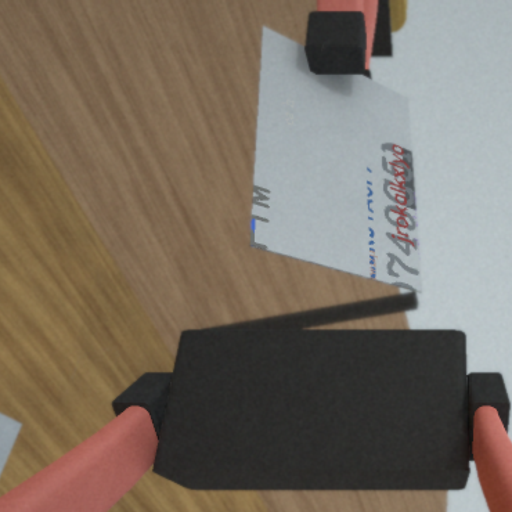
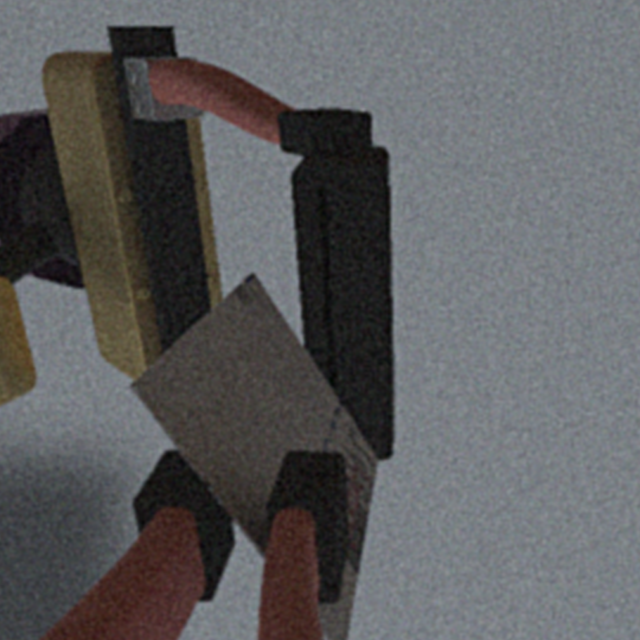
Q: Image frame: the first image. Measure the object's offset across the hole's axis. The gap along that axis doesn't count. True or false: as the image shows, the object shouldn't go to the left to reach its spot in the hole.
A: False

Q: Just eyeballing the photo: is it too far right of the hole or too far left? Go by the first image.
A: It's too far right.

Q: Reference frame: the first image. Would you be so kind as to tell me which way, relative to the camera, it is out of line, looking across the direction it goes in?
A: Toward the camera

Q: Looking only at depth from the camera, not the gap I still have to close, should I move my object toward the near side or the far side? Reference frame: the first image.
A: Toward the far side.

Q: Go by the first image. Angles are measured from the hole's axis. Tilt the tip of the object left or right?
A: Left

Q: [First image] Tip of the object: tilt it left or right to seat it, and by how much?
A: Left by 4.2°
